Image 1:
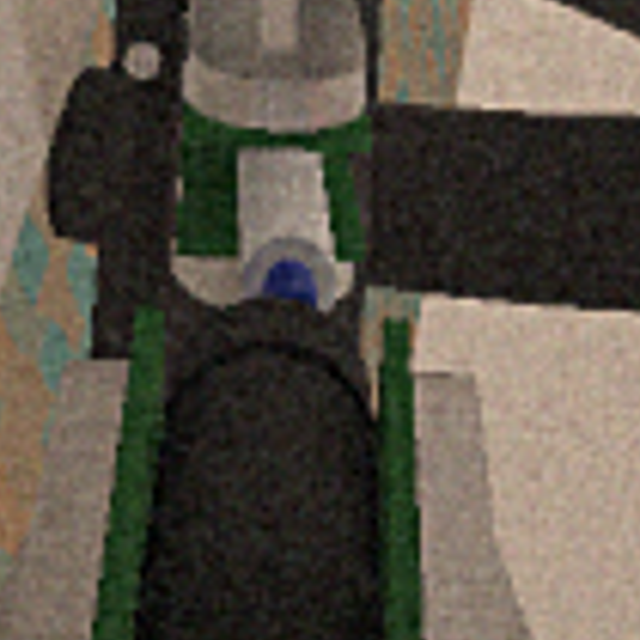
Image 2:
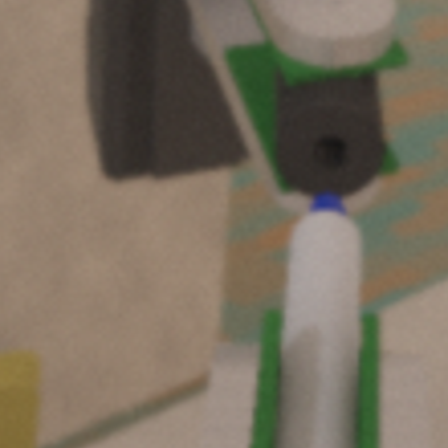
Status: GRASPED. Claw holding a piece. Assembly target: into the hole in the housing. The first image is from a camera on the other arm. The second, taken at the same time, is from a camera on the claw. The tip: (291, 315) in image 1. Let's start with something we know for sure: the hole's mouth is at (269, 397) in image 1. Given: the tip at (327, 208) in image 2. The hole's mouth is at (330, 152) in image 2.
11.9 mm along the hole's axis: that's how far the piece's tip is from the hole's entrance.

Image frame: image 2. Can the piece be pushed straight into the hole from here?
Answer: Not yet. Swing the piece's rear end 3.9 deg right and 2.7 deg closer to the camera, pivoting on its tip. Shift the piece 1 mm right and 1 mm farther from the camera. Then push it straight in.
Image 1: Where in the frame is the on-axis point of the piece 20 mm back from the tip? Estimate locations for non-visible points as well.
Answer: (282, 205)
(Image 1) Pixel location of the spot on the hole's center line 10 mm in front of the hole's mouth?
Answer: (273, 318)
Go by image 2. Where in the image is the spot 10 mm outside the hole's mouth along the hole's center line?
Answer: (333, 207)
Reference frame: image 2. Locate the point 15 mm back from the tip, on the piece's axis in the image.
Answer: (322, 315)
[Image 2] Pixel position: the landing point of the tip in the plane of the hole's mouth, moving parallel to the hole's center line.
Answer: (324, 143)
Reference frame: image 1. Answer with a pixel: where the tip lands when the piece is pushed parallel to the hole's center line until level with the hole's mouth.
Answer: (288, 409)
